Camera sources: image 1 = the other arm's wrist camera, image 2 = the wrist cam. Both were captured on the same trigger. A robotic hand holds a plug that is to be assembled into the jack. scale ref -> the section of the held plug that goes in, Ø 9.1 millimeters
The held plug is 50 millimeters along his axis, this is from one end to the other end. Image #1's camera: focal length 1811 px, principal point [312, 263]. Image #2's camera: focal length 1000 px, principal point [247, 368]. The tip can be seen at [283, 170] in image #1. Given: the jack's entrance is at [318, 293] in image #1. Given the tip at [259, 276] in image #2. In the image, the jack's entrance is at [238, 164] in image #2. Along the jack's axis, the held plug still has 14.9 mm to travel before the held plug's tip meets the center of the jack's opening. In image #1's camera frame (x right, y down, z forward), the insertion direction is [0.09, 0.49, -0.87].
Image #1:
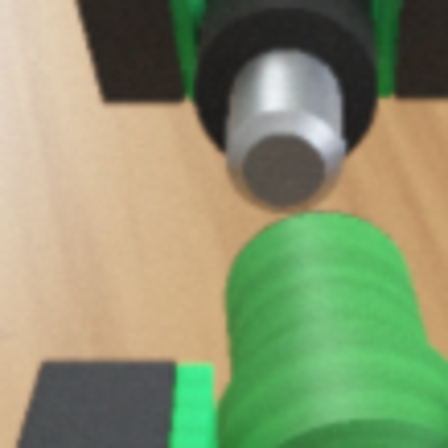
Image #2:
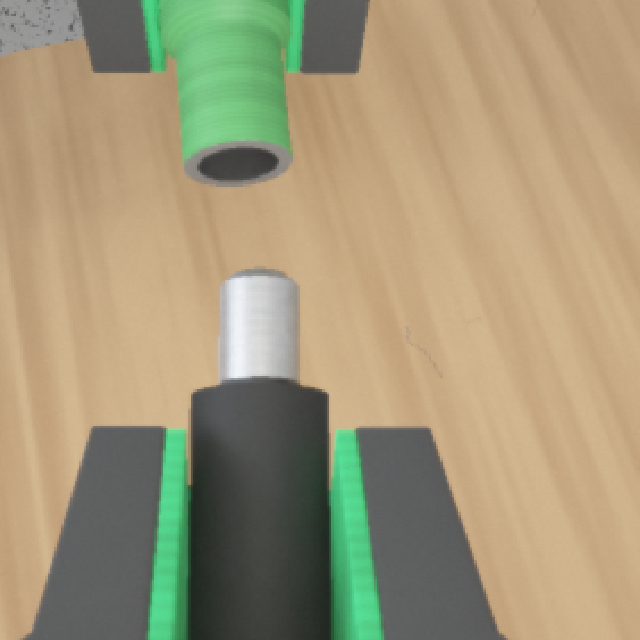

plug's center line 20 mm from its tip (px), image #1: [286, 65]
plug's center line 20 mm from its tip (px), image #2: [259, 450]
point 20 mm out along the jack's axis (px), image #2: [252, 325]
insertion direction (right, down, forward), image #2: [-0.08, -0.97, 0.22]
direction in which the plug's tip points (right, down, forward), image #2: [0.00, -0.98, 0.22]
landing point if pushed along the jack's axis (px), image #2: [248, 155]
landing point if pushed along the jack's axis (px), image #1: [299, 266]

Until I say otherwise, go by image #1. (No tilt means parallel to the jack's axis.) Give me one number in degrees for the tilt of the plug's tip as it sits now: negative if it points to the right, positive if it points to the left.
+4.9°

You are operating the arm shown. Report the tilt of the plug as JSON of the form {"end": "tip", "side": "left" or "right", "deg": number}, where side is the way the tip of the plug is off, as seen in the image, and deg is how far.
{"end": "tip", "side": "left", "deg": 4.9}

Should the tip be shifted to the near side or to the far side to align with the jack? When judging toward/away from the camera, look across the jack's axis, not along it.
far side

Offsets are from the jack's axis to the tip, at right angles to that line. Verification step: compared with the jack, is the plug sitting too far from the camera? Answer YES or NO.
NO

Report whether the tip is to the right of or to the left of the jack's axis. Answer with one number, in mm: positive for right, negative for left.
-0.9

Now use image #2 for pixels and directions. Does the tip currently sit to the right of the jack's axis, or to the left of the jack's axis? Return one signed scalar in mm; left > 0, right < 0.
-1.3

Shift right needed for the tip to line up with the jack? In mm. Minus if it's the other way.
-1.3
